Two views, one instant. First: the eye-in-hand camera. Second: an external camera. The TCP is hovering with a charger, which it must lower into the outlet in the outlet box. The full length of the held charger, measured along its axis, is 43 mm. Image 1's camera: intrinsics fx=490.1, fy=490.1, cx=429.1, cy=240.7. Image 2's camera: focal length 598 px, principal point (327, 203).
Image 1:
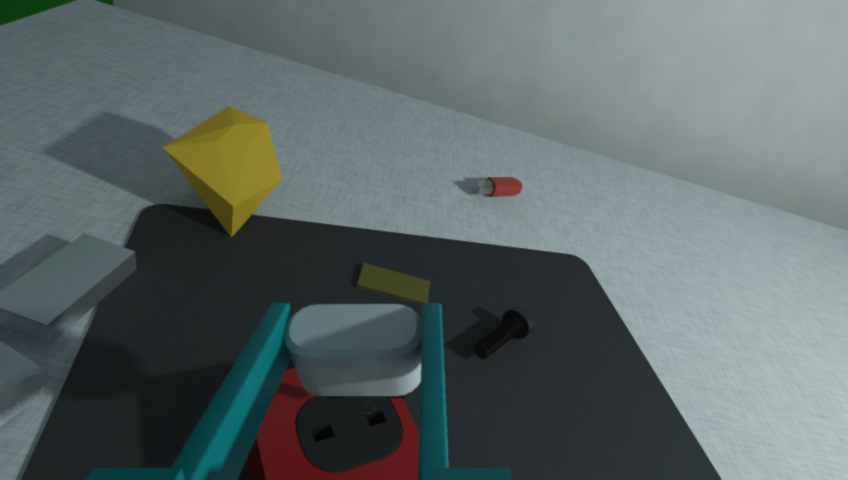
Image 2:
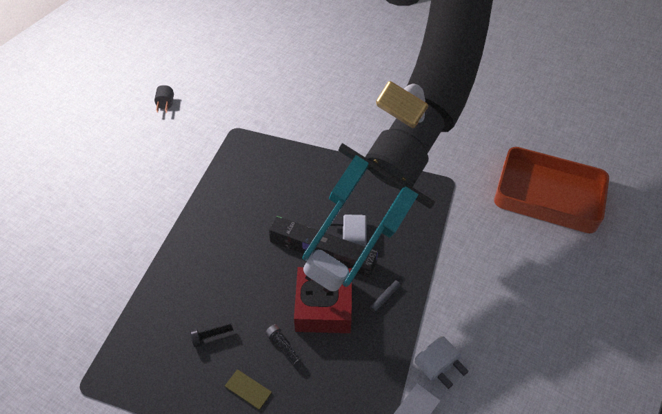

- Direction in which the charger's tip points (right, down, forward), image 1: [0.00, 0.70, 0.71]
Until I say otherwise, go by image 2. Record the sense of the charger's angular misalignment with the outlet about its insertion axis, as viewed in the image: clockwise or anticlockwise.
clockwise
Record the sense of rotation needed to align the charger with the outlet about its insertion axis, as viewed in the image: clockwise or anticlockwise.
anticlockwise
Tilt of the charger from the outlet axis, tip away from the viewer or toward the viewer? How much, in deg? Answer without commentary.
Away, 1 degree
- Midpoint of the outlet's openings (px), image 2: (319, 293)
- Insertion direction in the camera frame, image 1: [-0.29, 0.76, 0.58]
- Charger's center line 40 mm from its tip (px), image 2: (329, 265)
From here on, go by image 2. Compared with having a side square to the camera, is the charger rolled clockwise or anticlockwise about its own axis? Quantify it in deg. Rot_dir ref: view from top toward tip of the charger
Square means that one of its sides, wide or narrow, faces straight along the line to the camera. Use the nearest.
0 degrees
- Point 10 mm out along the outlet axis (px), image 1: (355, 411)
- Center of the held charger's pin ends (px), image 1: (366, 393)
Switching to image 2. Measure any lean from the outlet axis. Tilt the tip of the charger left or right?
Right
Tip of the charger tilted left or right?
Left
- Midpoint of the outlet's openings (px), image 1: (350, 425)
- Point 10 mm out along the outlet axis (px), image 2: (319, 288)
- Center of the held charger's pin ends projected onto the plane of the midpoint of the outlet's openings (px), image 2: (317, 293)
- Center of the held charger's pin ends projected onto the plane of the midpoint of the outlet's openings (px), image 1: (355, 422)
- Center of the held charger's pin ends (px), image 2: (316, 284)
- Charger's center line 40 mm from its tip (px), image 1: (354, 332)
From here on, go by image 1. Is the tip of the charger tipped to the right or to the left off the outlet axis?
Right
